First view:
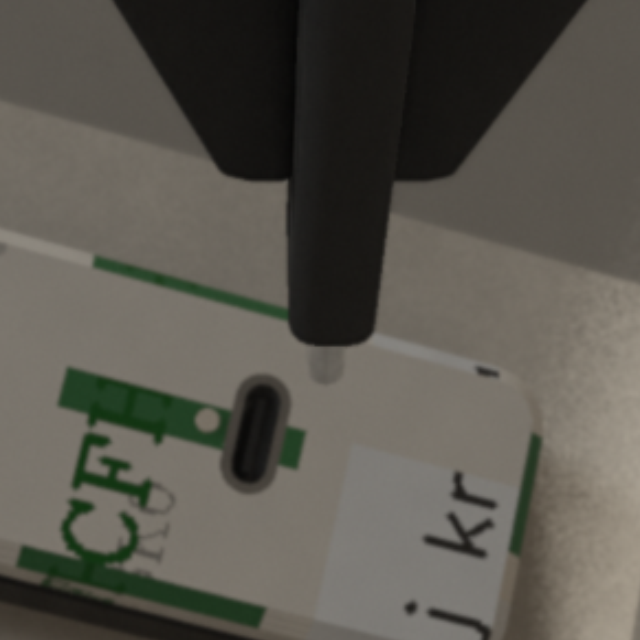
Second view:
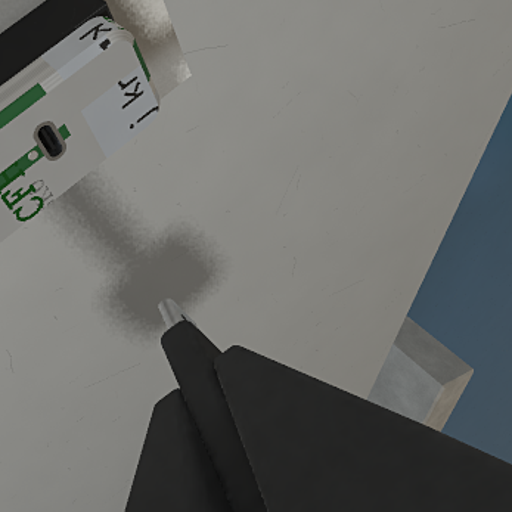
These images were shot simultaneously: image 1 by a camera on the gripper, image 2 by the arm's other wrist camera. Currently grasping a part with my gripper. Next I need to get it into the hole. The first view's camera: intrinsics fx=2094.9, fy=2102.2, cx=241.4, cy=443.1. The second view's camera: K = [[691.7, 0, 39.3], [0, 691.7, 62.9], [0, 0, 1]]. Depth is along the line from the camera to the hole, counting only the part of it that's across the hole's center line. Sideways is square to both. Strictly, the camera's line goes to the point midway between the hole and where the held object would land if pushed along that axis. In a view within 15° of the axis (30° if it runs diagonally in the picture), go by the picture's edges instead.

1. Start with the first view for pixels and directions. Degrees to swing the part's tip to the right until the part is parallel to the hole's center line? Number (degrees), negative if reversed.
-10
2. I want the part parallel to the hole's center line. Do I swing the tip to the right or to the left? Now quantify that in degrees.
left, 10 deg
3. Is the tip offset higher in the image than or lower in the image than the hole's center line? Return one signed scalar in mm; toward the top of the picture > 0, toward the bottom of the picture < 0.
-2.0
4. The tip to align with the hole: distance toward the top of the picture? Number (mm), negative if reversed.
2.0
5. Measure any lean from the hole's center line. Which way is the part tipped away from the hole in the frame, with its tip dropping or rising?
dropping
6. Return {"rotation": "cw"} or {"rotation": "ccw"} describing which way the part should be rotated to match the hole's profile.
{"rotation": "cw"}
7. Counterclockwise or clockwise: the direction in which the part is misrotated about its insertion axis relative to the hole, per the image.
counterclockwise
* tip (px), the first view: (324, 332)
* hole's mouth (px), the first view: (255, 433)
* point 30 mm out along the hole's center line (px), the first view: (338, 354)
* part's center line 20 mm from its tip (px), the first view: (341, 143)
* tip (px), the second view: (177, 314)
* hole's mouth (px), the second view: (50, 141)
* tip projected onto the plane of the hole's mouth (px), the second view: (40, 161)
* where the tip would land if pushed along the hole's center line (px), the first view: (206, 454)
